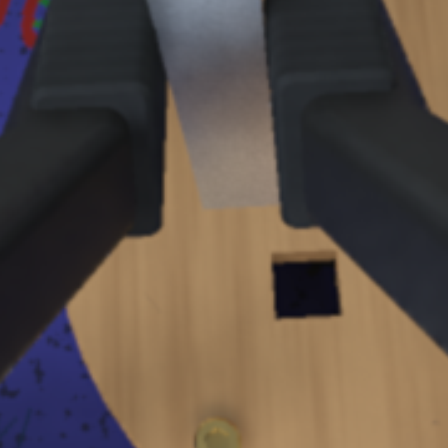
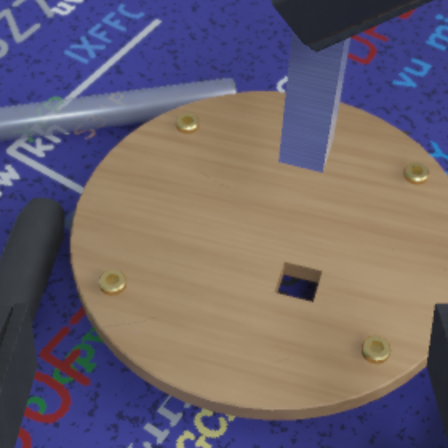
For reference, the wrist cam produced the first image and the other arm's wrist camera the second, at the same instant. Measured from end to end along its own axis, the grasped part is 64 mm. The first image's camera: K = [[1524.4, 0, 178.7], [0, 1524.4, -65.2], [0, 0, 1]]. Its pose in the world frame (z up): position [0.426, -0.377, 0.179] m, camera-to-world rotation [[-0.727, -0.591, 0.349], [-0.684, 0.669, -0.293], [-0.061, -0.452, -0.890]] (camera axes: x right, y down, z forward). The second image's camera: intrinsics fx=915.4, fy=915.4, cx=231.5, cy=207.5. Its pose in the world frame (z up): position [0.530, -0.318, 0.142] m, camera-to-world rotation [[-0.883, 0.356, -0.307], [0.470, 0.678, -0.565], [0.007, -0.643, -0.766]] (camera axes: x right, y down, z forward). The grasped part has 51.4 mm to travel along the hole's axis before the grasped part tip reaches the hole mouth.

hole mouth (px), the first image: (306, 284)
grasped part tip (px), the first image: (239, 170)
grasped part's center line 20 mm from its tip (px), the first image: (229, 110)
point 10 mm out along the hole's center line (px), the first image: (307, 265)
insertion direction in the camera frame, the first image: [0.06, 0.45, 0.89]
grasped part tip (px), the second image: (306, 151)
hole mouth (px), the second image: (298, 281)
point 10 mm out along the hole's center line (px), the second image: (301, 255)
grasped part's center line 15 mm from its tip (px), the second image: (314, 91)
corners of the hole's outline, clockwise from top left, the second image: (284, 261), (322, 270), (313, 302), (274, 292)
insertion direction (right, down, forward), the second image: [-0.01, 0.64, 0.77]
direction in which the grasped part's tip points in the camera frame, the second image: [-0.03, 0.62, 0.79]
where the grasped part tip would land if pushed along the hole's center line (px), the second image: (290, 309)
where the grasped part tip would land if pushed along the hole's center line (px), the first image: (249, 287)
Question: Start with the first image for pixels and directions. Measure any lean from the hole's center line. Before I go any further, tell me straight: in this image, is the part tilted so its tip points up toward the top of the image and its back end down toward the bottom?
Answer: Yes
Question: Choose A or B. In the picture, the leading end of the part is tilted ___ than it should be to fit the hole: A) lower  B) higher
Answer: B
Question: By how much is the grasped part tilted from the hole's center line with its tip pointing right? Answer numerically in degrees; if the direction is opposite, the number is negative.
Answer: 1
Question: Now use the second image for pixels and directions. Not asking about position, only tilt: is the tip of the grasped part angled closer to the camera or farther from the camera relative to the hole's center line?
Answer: farther
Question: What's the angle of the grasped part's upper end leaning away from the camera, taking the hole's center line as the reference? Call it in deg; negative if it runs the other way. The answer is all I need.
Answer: -2
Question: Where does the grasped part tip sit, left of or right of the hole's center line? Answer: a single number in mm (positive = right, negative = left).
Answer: -1.2
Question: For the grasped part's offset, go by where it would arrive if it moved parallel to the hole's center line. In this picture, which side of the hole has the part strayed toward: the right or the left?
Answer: It has strayed toward the left.
